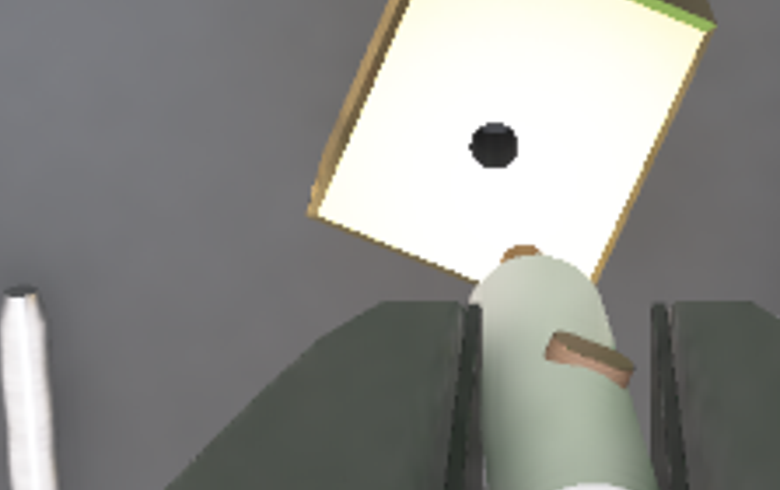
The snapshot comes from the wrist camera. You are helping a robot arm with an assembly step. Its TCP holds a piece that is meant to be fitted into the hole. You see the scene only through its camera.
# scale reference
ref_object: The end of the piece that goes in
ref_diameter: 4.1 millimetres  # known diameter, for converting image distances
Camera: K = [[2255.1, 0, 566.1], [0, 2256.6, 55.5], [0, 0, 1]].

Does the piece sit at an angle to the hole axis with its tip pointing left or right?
left

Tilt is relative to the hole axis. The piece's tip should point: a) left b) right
b

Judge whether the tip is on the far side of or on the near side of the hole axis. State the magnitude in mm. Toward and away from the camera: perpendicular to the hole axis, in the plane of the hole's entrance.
2.3 mm to the far side

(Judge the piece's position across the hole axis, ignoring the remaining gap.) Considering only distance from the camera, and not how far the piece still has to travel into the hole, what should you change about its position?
Move it closer to the camera

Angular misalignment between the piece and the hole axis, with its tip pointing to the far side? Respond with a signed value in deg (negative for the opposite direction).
+0.1

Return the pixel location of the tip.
[523, 266]

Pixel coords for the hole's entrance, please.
[494, 146]

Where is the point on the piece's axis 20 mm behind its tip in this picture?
[543, 357]

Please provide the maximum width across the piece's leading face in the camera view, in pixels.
50

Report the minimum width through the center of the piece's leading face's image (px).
47

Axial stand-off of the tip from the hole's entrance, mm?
26.4 mm

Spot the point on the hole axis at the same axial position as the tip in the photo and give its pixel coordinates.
[492, 238]

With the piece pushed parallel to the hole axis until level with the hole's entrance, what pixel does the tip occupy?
[521, 170]

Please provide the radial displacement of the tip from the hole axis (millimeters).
3.4
